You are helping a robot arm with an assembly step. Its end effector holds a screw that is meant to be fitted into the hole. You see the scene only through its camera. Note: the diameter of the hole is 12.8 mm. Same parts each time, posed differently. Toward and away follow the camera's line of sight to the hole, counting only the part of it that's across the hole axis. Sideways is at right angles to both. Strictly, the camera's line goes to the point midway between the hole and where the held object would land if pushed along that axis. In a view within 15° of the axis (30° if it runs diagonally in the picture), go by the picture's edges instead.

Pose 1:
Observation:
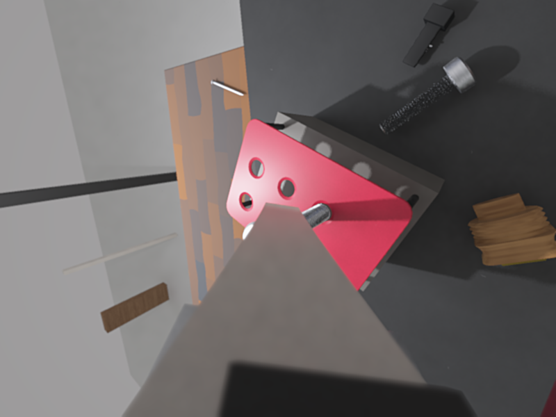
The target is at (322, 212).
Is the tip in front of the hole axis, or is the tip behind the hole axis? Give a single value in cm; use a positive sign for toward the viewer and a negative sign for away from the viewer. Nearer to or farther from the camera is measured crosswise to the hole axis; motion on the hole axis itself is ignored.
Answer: 0.00

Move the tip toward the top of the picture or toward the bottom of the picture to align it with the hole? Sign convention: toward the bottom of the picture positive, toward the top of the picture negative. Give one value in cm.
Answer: 0.00
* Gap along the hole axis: 0.02 cm

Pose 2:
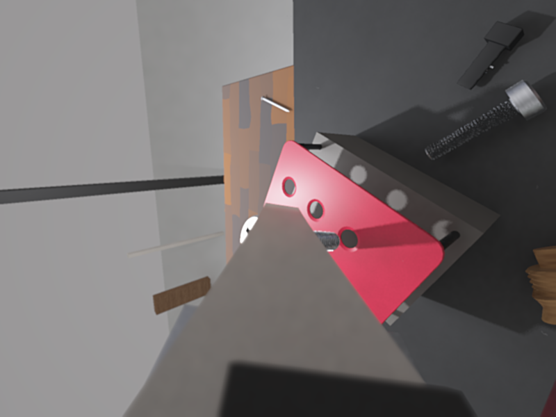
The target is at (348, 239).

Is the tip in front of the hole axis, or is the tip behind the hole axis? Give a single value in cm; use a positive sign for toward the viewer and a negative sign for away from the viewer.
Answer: -0.56

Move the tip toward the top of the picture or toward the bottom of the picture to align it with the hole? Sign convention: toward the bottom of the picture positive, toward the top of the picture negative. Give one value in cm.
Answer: 0.24
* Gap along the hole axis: 0.84 cm

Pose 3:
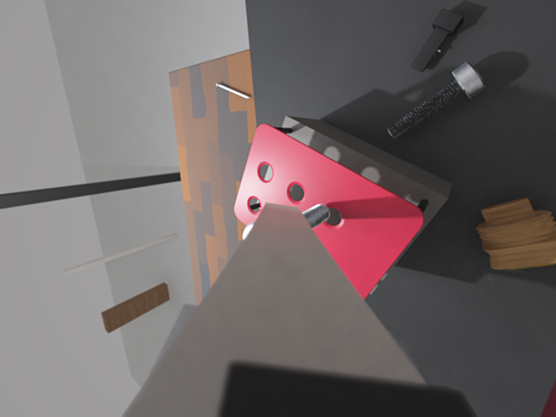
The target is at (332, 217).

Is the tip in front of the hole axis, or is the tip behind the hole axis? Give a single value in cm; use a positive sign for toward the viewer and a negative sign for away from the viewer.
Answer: -0.24

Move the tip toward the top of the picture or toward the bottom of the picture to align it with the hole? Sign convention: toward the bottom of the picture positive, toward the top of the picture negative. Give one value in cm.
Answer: 0.58
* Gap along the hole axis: 0.42 cm

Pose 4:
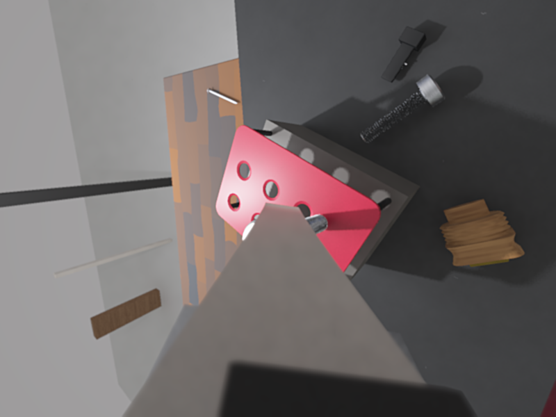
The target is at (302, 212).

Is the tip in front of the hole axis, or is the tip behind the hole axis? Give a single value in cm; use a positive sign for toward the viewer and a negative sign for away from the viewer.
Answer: 1.08

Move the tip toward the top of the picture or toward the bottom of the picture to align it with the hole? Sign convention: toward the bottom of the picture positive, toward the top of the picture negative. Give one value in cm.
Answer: -1.15
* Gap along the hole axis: 0.26 cm

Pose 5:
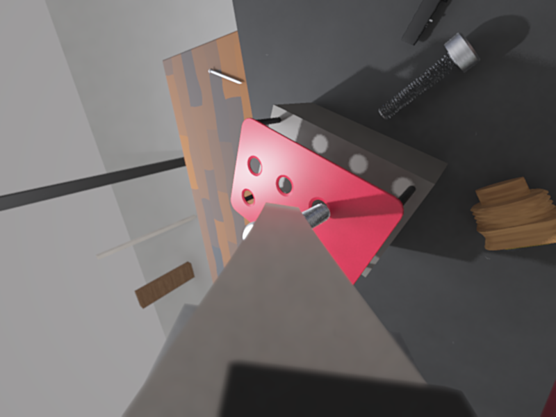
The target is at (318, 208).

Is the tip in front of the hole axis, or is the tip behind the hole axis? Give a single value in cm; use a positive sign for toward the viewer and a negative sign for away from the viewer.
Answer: 0.29

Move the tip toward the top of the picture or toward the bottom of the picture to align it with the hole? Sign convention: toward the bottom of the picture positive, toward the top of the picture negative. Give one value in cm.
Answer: -0.34
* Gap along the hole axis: 0.35 cm

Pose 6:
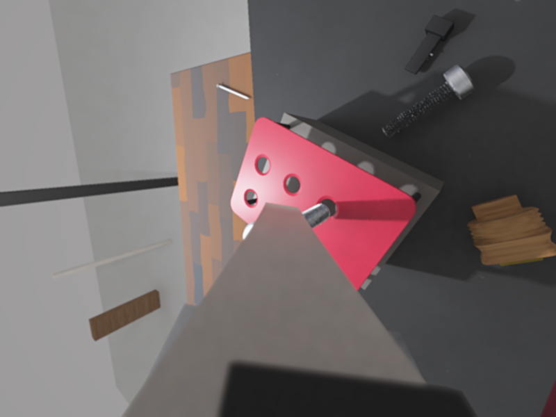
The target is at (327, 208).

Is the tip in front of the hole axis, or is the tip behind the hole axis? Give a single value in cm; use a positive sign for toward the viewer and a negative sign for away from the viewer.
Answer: -0.17

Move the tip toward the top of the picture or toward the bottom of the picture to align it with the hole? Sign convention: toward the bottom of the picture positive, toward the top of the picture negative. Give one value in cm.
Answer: -0.15
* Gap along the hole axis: 0.60 cm
